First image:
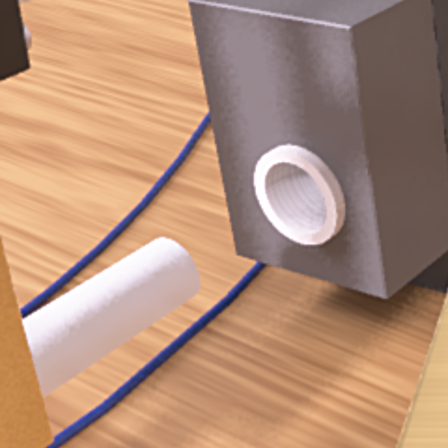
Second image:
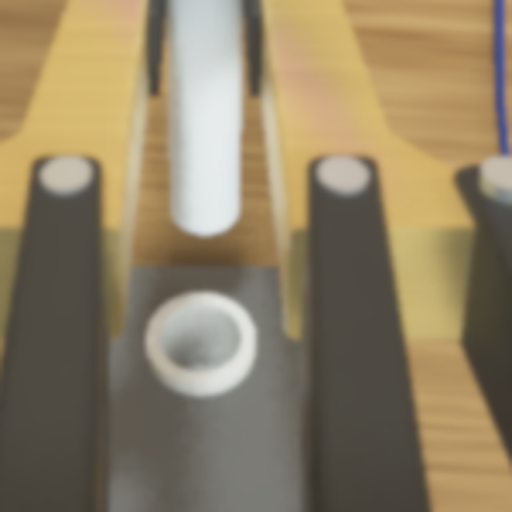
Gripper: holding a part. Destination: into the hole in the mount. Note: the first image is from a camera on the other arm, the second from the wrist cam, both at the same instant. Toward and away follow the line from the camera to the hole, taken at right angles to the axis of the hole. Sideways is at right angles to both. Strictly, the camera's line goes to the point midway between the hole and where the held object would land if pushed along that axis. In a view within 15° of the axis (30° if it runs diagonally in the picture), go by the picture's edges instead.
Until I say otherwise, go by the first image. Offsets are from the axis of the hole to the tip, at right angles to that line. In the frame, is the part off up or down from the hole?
up

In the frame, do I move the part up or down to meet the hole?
down

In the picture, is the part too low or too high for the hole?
It's too high in the picture.
